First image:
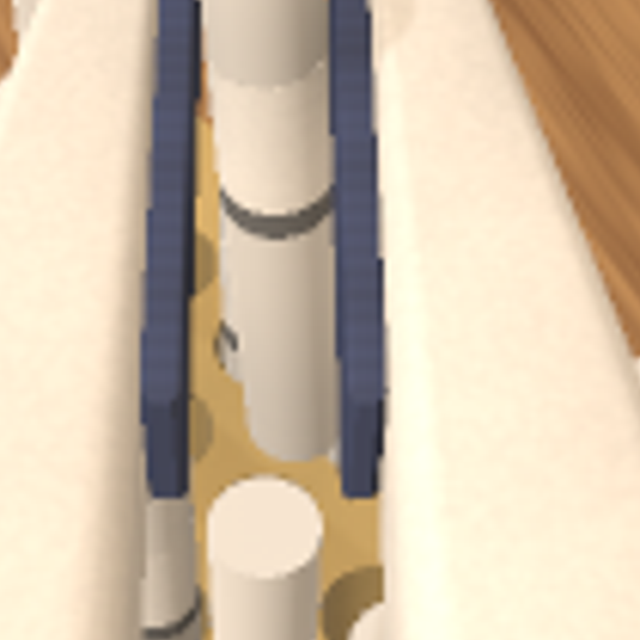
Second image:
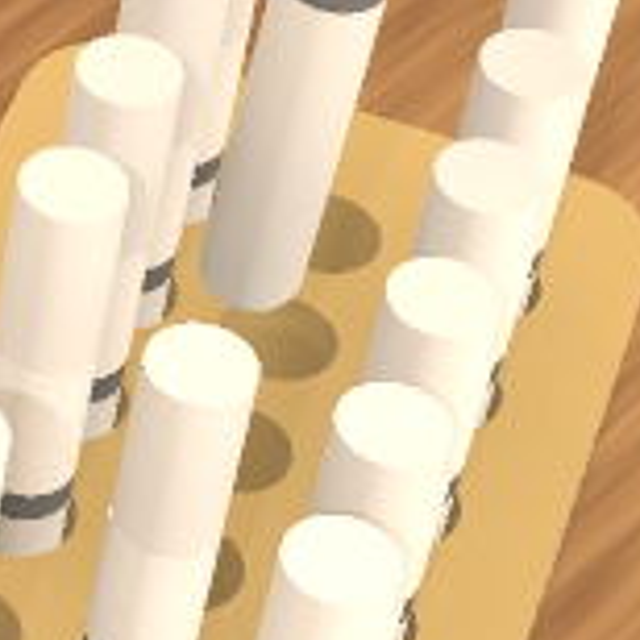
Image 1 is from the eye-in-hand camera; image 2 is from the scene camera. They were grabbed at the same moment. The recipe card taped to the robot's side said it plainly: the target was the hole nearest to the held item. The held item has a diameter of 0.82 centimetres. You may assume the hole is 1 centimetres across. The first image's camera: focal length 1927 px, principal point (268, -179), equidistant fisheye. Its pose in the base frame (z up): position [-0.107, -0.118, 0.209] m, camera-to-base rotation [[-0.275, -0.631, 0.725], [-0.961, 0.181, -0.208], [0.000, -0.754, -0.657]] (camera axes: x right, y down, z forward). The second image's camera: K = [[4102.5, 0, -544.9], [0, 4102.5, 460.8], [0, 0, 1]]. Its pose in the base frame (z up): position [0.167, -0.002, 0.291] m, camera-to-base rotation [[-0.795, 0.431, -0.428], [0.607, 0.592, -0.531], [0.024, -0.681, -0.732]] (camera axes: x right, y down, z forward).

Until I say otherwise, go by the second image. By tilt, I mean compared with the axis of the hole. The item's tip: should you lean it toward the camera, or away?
toward
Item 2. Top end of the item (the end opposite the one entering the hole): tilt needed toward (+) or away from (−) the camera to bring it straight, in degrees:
-2°
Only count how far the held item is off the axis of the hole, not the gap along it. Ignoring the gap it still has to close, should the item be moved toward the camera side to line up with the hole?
Yes
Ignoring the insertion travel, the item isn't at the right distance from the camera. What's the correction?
Bring it closer to the camera.
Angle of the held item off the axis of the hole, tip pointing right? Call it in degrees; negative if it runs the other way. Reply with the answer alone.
-2
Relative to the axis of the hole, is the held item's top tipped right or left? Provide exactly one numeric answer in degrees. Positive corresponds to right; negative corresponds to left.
2
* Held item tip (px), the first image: (296, 425)
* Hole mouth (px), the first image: (265, 521)
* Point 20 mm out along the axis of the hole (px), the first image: (265, 407)
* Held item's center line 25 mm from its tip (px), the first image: (283, 251)
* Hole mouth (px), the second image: (230, 447)
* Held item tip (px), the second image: (248, 276)
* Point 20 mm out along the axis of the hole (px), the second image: (272, 270)
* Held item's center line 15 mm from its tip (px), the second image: (286, 141)
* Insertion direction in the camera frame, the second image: [-0.02, 0.68, 0.73]
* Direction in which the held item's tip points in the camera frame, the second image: [-0.05, 0.65, 0.76]
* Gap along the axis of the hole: 17 mm
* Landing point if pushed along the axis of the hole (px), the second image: (213, 425)
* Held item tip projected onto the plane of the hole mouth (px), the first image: (294, 520)
